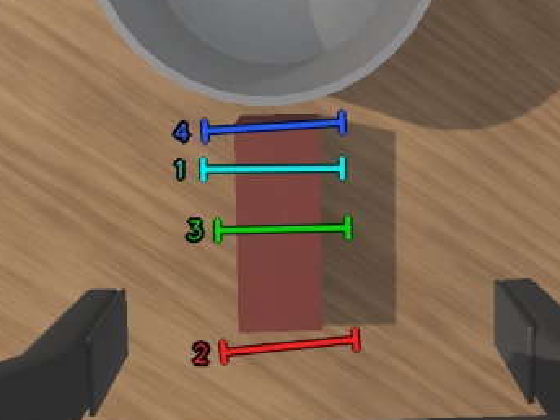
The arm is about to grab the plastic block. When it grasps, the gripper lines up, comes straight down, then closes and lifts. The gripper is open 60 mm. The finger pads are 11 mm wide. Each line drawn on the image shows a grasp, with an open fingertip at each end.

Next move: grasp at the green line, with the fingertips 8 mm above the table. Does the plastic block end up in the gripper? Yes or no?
Yes
